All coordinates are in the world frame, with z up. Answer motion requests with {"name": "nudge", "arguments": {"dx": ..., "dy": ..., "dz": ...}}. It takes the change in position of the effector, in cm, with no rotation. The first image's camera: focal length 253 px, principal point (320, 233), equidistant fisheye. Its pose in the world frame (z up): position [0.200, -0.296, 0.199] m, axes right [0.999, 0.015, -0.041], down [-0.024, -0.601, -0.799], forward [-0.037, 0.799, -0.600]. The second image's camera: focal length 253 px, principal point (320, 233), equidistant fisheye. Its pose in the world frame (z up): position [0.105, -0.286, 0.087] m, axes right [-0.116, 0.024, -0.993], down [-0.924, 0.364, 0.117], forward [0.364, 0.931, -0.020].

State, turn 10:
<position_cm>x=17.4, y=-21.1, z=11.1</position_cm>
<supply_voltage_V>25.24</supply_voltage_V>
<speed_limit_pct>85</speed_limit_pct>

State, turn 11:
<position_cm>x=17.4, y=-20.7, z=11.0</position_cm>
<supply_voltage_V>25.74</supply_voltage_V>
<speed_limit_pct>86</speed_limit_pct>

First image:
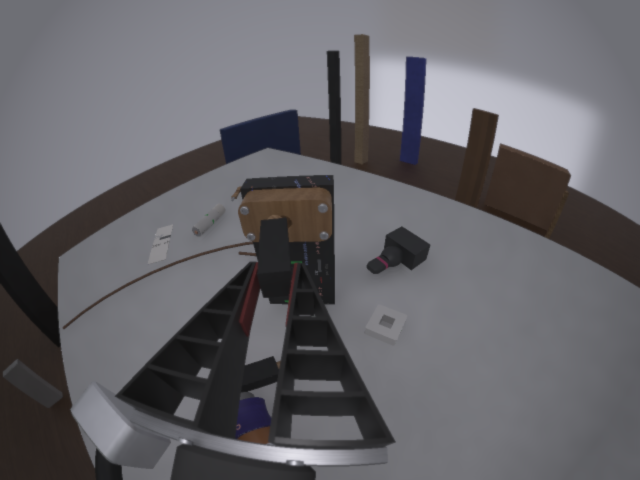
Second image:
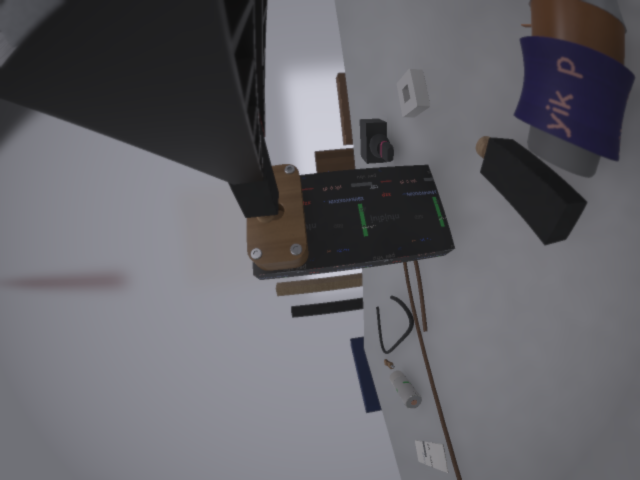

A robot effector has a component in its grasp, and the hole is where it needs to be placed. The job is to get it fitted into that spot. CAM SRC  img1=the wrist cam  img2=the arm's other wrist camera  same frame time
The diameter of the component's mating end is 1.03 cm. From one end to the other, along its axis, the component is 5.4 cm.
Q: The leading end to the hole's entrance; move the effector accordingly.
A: {"name": "nudge", "arguments": {"dx": 0.4, "dy": 0.4, "dz": -0.4}}
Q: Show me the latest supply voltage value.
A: 25.74 V
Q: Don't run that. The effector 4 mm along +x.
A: {"name": "nudge", "arguments": {"dx": 0.4, "dy": 0.0, "dz": 0.0}}
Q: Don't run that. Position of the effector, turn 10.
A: x=17.4, y=-21.1, z=11.1
